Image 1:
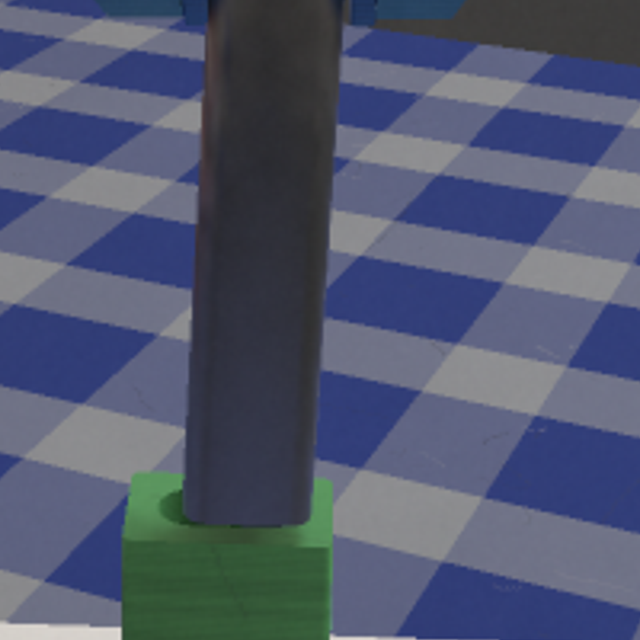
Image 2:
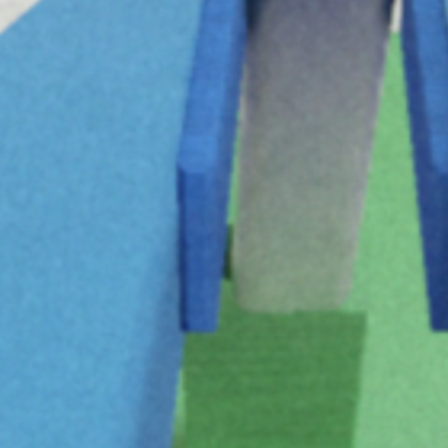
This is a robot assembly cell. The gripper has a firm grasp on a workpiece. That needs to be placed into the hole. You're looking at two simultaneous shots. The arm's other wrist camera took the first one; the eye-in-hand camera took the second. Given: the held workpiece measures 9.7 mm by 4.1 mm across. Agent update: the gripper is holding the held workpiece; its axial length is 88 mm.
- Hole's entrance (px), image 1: (229, 508)
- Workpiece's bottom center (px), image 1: (246, 511)
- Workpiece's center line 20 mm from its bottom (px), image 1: (261, 259)
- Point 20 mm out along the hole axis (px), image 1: (234, 265)
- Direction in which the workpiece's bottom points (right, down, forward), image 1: [-0.05, 0.97, 0.22]
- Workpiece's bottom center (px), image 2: (291, 287)
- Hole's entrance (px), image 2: (274, 252)
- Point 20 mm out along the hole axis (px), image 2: (276, 136)
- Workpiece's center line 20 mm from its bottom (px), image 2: (303, 165)
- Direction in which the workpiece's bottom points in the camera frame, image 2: [-0.06, 0.58, 0.81]
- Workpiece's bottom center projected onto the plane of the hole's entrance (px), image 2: (290, 298)
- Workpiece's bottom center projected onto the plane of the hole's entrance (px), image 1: (246, 536)
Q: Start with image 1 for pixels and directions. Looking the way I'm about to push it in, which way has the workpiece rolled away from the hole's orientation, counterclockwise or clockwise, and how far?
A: Counterclockwise, 3°.
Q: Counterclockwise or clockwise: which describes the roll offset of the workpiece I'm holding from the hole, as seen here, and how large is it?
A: Counterclockwise, 3°.
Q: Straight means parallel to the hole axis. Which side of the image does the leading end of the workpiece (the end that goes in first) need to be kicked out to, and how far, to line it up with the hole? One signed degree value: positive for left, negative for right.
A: -2°
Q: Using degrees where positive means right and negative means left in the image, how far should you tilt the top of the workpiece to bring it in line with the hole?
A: -2°
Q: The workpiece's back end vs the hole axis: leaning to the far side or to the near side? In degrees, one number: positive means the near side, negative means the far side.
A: -2
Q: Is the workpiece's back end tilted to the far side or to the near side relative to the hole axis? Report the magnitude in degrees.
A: Far side, 2°
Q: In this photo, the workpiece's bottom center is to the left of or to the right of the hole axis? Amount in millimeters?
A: Right, 1 mm
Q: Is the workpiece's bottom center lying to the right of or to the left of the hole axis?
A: Right
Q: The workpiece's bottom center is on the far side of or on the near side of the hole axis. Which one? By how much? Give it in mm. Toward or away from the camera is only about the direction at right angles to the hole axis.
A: Near side, 4 mm
